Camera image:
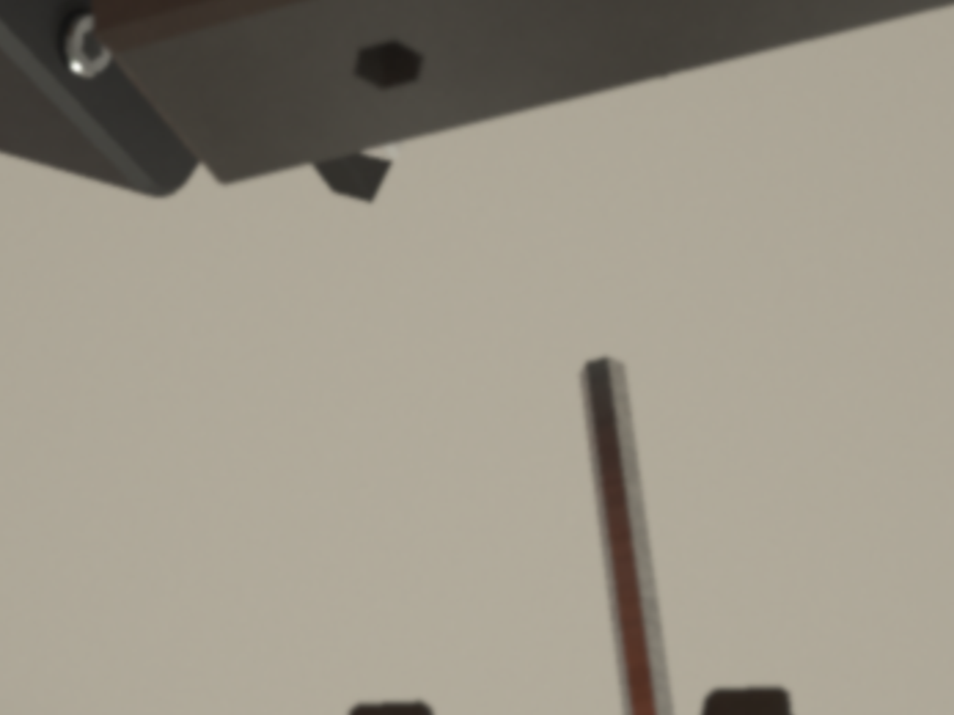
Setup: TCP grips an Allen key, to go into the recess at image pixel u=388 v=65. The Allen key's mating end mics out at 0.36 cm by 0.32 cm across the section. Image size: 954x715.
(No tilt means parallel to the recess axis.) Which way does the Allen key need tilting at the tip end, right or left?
Right
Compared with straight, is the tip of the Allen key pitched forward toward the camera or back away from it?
The tip is pitched back away from the camera.
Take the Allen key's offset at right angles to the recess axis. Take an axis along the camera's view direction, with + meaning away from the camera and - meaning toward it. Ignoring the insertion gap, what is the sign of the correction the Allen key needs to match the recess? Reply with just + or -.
-
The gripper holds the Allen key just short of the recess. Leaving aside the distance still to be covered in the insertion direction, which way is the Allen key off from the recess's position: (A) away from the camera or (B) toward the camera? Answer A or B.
A
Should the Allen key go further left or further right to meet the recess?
left
